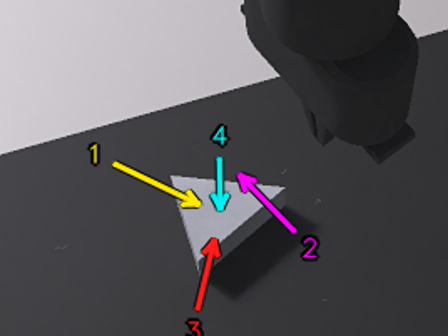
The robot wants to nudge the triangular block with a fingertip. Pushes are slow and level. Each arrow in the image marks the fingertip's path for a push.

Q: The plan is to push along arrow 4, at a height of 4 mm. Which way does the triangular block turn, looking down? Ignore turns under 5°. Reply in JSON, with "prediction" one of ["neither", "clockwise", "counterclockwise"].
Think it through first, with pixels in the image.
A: The push goes from (219, 158) to (220, 208).
In the image, it goes mostly down.
The center of mass is at (219, 216). Projected to the push's height, it's at (219, 222).
The push's line passes through the center of mass.
Pushing down, through the center of mass, slides it with almost no turn.
Answer: {"prediction": "neither"}
